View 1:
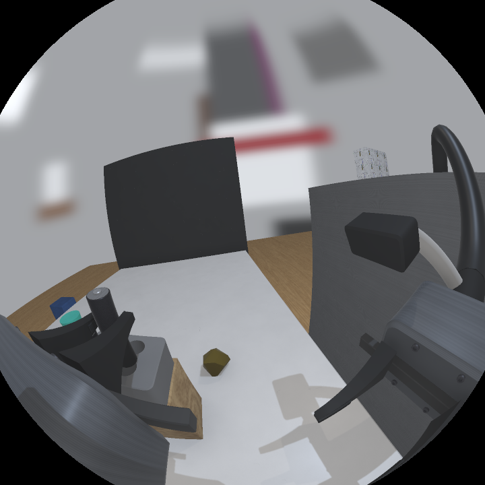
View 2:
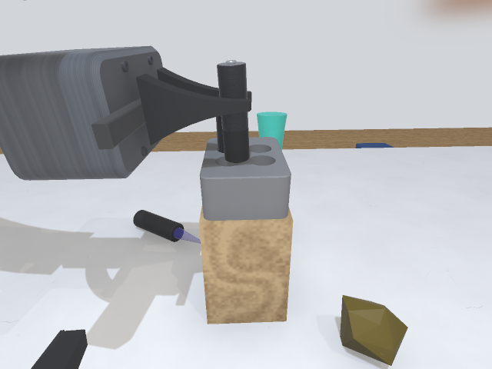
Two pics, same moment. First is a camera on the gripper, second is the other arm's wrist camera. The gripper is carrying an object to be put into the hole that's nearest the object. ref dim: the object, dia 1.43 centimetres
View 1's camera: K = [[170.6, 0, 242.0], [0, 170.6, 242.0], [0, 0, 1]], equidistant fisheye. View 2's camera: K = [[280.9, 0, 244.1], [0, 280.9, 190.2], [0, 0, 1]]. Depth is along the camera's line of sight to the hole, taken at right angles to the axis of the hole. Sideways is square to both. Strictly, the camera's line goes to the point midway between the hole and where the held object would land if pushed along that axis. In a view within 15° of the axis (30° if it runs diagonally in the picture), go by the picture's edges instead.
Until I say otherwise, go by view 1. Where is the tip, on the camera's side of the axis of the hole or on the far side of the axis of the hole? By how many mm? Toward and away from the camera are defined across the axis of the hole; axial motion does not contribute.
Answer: far side, 3.5 mm
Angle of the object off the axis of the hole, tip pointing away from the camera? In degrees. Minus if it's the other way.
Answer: 3
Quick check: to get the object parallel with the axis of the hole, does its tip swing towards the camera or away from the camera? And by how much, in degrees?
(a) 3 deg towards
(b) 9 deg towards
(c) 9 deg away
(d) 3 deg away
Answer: a
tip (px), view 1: [127, 359]
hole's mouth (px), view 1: [125, 367]
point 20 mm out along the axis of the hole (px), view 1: [113, 344]
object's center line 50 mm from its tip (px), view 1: [97, 292]
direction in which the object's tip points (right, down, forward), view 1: [-0.01, 0.97, 0.23]
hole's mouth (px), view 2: [228, 161]
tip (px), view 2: [237, 158]
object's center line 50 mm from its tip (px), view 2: [231, 63]
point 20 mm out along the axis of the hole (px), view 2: [227, 127]
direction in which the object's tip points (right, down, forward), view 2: [0.04, 0.86, 0.51]
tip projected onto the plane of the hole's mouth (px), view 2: [237, 160]
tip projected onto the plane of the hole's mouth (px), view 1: [128, 361]
